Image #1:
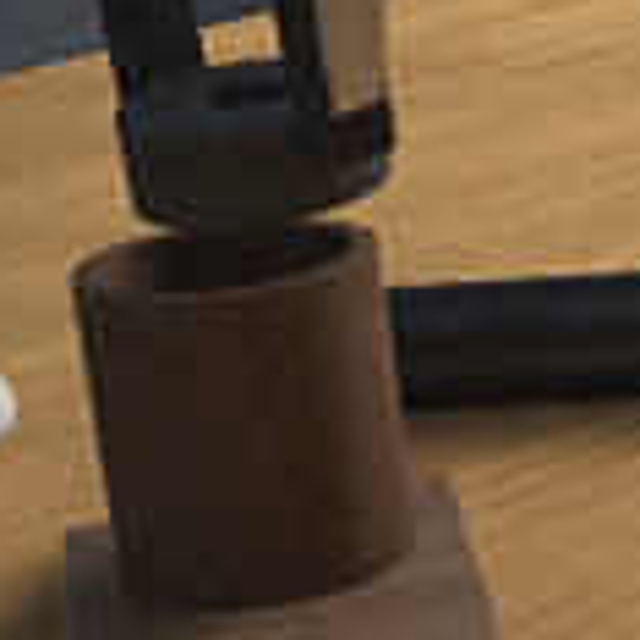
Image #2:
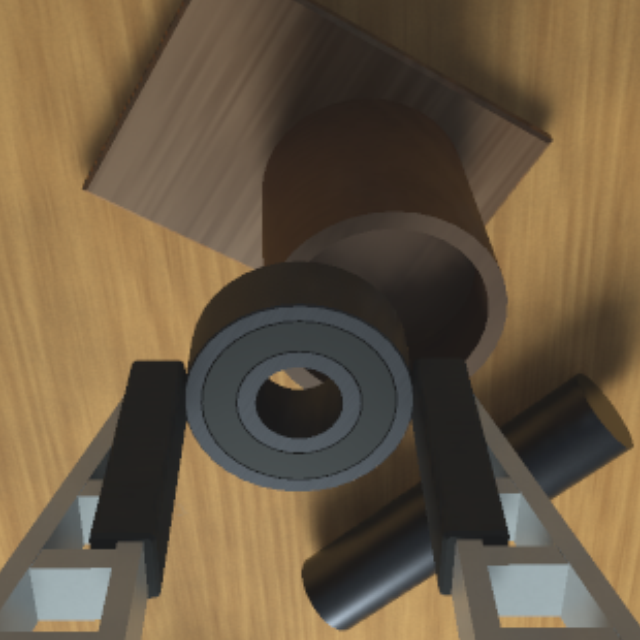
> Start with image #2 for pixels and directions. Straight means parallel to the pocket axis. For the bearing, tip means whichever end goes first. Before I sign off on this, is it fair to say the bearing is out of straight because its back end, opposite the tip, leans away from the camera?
No
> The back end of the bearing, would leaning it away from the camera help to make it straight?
Yes
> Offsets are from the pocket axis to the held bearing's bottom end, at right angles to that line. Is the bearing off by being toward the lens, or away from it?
Toward the lens, 4 mm.
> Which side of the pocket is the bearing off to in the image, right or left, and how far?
Left, 15 mm
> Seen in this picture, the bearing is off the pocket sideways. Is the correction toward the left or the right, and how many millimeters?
Toward the right, 15 mm
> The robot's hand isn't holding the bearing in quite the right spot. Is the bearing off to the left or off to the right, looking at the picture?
It's off to the left.
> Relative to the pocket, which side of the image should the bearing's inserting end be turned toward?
Left
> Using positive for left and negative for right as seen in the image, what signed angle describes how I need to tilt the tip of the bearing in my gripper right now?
2°
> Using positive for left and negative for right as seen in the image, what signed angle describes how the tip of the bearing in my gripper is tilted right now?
-2°
